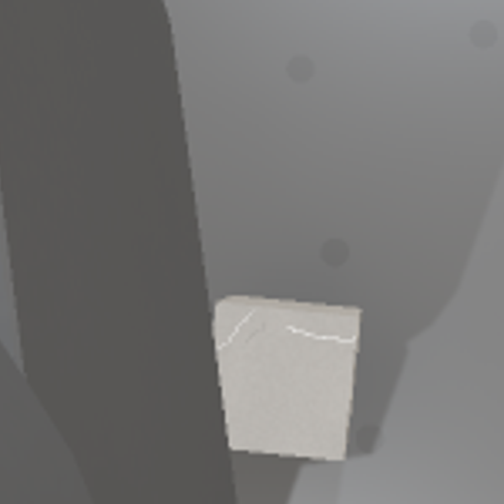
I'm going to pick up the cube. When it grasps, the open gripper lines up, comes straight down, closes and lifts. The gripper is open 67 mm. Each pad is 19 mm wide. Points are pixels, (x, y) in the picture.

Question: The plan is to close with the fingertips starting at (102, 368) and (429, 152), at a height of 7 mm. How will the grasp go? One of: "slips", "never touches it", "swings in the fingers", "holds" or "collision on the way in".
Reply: slips
